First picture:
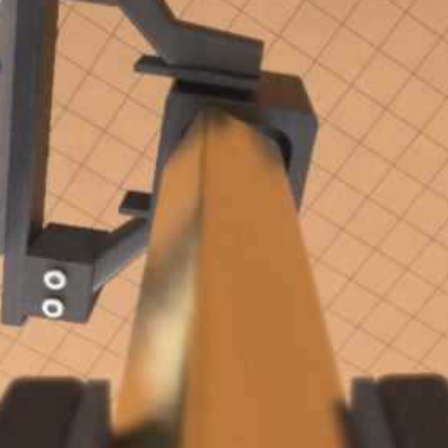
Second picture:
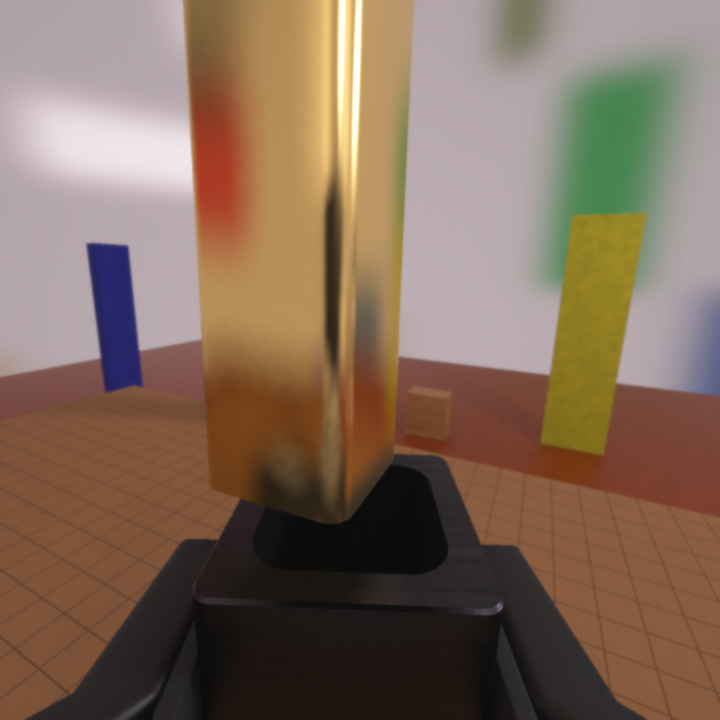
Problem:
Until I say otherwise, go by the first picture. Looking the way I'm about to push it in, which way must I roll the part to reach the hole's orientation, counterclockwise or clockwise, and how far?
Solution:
Counterclockwise, 22°.
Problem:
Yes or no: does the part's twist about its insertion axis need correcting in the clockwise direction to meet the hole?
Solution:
No
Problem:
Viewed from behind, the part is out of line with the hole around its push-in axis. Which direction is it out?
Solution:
Clockwise
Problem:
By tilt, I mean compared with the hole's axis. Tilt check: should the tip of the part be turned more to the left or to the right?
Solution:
right
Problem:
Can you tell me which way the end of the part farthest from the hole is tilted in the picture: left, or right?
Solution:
Right
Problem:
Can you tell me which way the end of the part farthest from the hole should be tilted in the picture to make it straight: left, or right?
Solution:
Left
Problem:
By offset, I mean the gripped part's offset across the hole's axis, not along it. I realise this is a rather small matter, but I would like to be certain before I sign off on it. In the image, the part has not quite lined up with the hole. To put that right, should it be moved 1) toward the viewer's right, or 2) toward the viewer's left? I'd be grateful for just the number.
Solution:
1
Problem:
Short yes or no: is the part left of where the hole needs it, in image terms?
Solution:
Yes
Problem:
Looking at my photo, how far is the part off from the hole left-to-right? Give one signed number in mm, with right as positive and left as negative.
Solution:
-2.2 mm
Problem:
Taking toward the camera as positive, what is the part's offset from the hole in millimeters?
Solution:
6.2 mm
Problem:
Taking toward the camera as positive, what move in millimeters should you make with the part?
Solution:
-6.2 mm
